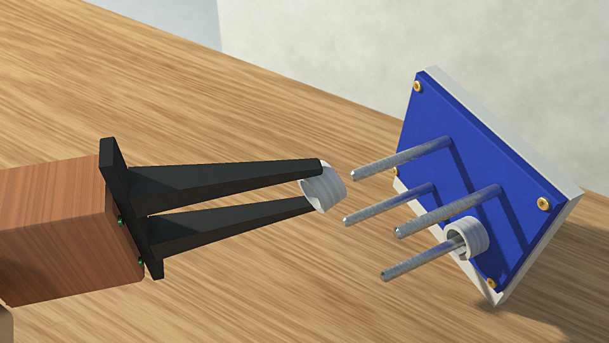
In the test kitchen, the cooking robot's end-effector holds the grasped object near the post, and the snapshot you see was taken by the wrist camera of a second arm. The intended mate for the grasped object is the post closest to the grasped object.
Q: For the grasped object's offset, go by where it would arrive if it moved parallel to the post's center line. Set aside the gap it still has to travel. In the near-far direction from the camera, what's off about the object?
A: It's too near the camera.
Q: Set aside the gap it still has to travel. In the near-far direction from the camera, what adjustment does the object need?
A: Move it farther from the camera.
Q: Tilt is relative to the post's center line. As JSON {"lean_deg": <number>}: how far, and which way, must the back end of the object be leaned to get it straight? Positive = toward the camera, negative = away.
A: {"lean_deg": 5}
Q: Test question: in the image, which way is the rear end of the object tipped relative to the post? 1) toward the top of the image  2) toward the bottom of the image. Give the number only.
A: 2
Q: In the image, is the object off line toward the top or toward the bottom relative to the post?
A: Toward the top
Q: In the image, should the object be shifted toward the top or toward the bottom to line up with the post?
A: Toward the bottom
